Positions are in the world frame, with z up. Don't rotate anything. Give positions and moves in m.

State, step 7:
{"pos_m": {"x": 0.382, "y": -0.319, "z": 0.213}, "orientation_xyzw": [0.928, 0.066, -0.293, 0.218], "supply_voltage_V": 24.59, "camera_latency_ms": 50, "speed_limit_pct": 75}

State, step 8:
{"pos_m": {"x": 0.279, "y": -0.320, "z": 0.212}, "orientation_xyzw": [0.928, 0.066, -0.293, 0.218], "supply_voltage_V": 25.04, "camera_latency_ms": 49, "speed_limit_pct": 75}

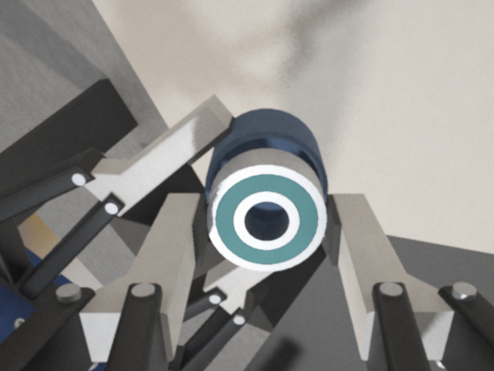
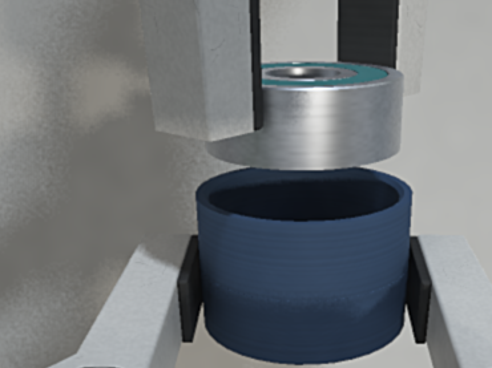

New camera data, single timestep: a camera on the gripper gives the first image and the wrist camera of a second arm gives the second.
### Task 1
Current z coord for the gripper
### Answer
0.212 m

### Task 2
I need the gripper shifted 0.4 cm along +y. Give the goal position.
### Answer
{"x": 0.279, "y": -0.316, "z": 0.212}
